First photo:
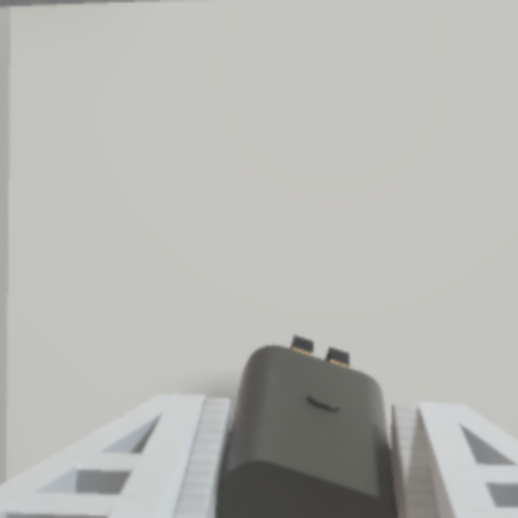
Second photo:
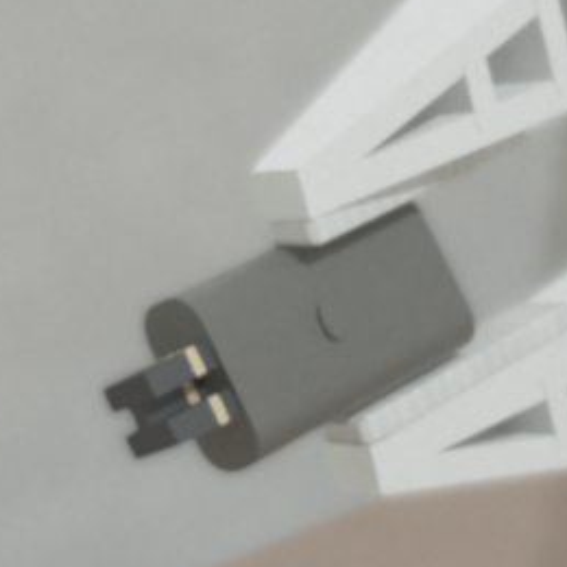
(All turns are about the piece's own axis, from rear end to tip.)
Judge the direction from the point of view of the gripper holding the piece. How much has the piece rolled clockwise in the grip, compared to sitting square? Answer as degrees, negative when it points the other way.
+16.8

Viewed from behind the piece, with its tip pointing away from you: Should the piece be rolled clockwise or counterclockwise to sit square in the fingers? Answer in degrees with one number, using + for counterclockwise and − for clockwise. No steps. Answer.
+16.8

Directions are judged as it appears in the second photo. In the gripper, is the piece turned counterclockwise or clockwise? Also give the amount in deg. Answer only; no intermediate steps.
16.8° counterclockwise
